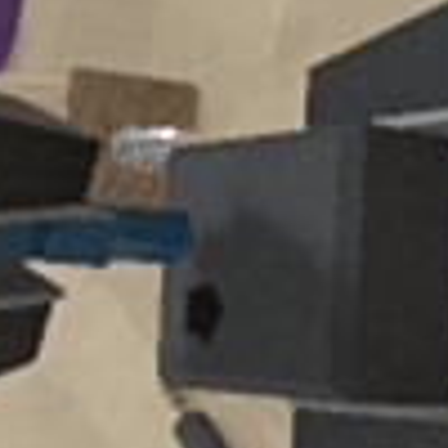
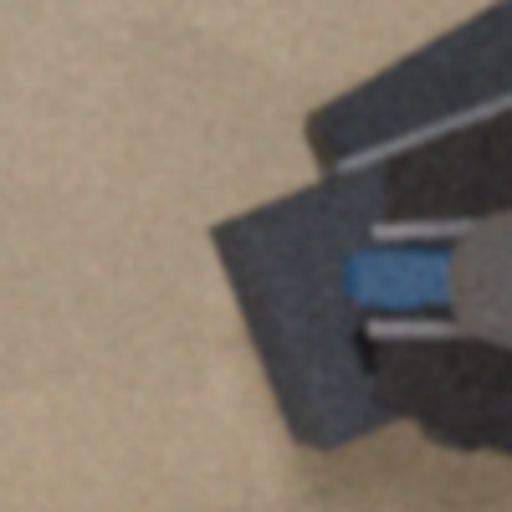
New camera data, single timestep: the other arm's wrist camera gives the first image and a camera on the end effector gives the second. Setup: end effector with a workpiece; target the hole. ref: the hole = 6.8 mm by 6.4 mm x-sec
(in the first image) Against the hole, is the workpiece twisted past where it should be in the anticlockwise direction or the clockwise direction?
clockwise
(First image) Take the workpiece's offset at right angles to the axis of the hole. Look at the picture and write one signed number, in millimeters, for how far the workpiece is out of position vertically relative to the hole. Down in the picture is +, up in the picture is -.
-7.5 mm
